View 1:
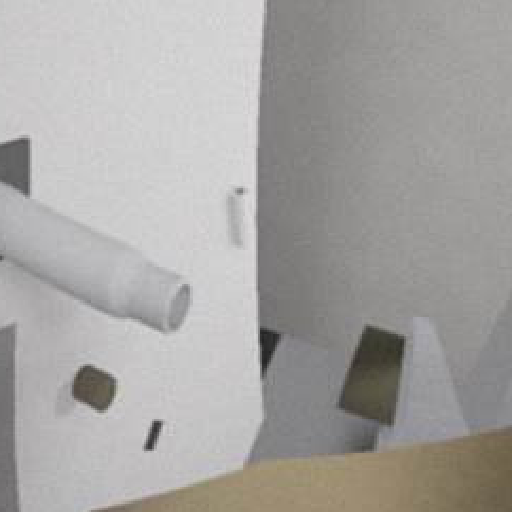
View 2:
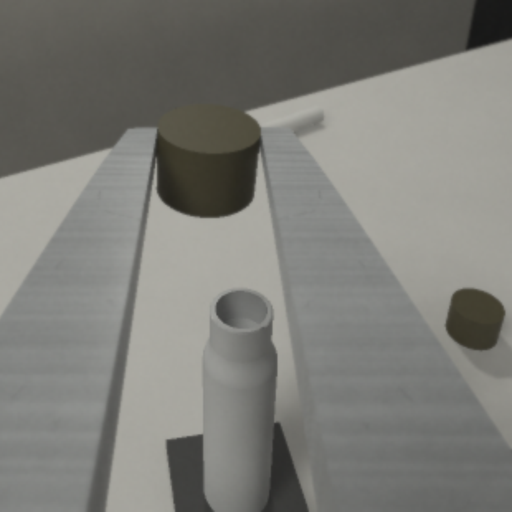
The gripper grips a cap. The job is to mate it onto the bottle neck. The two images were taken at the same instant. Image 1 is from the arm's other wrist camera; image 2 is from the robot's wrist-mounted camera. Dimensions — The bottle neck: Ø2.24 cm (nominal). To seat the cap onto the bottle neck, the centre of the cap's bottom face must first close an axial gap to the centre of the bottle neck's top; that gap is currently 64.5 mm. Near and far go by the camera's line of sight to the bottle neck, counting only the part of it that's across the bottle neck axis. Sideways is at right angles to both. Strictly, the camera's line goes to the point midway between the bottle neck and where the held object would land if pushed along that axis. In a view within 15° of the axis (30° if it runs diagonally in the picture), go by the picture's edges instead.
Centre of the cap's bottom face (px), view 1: (351, 366)
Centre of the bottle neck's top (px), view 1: (179, 307)
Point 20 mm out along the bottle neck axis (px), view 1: (230, 327)
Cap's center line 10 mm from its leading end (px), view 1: (384, 377)
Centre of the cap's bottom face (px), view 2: (205, 189)
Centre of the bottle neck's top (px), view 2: (241, 309)
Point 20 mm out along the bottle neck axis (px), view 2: (242, 264)
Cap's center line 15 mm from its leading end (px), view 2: (208, 141)
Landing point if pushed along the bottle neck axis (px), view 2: (206, 357)
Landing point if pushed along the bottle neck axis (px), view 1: (153, 294)
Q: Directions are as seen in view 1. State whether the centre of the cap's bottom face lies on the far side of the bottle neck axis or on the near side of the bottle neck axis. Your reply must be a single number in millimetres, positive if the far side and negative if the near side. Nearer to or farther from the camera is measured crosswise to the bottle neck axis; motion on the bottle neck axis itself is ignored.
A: -24.9
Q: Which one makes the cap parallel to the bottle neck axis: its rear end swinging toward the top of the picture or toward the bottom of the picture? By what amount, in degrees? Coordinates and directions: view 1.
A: Up, 3°
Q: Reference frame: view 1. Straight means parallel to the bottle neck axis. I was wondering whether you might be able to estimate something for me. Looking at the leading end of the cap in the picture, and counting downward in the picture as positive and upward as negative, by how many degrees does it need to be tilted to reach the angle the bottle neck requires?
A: +3°
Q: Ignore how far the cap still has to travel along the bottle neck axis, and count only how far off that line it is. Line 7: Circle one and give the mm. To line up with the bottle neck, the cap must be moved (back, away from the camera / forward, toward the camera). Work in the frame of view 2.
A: Back, away from the camera, 22.1 mm
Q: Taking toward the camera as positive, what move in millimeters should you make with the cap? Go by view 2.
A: -22.1 mm
